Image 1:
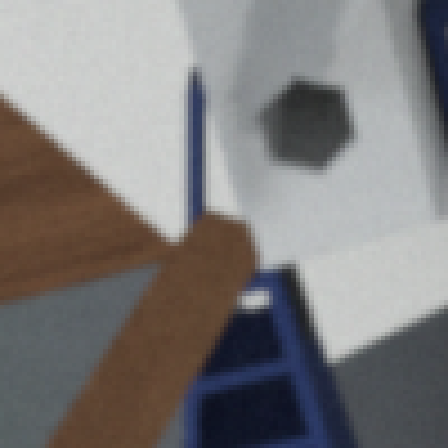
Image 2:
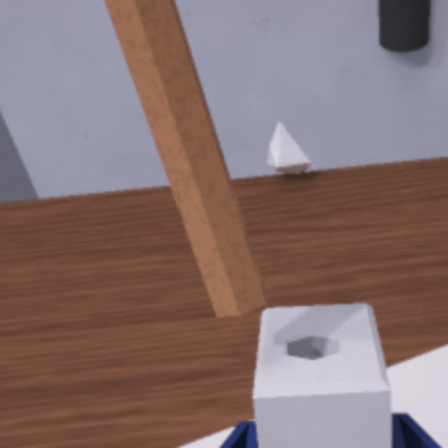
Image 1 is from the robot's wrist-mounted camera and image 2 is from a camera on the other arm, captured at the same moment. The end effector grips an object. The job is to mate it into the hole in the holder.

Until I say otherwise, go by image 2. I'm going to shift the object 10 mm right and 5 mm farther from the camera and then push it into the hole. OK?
Not yet. Tilt the object's rear end 11.6° right and 2.2° closer to the camera, pivoting on its tip. Then make that move, and push it straight in.
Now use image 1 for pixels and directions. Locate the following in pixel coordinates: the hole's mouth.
(307, 126)
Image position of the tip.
(220, 247)
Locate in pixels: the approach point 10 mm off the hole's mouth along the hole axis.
(302, 170)
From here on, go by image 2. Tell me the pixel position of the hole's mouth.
(313, 345)
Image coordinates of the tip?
(242, 305)
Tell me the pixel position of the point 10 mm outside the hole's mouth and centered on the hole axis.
(309, 283)
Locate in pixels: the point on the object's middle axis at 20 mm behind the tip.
(193, 159)
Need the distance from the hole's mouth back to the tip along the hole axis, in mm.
9
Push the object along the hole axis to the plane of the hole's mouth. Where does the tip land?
(249, 364)
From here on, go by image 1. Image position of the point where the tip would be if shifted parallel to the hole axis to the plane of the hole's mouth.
(228, 205)
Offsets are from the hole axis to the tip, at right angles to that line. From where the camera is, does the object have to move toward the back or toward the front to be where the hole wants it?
front
